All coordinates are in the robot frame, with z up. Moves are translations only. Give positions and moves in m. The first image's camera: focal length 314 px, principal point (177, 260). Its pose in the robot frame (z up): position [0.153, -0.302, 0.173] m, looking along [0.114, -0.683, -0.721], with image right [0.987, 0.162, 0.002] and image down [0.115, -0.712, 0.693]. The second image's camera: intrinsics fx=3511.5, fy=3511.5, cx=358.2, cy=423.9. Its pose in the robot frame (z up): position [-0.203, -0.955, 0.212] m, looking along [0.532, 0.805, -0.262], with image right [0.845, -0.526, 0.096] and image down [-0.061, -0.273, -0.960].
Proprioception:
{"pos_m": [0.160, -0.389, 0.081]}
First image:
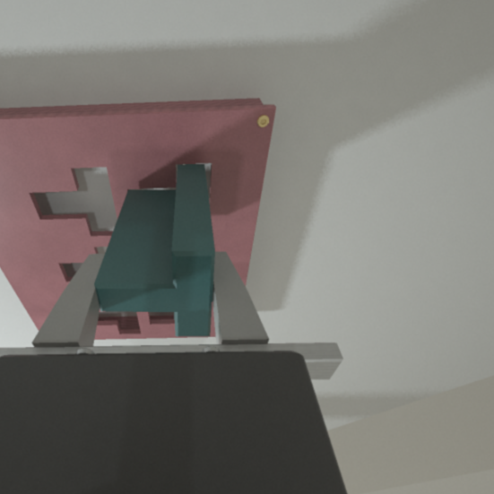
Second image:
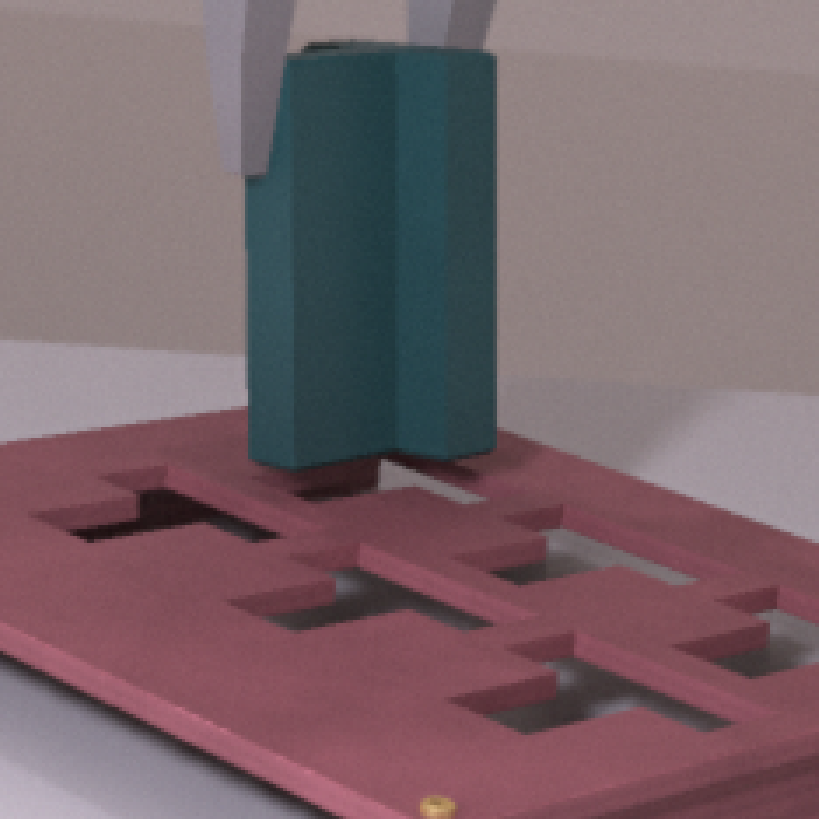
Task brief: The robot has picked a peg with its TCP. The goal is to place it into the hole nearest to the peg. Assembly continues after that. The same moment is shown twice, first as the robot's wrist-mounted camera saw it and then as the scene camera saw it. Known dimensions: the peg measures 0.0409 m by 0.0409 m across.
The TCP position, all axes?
[0.160, -0.389, 0.081]
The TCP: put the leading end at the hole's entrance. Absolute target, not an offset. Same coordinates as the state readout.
[0.162, -0.392, 0.077]
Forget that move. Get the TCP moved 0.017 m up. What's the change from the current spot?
[0.000, 0.000, 0.017]
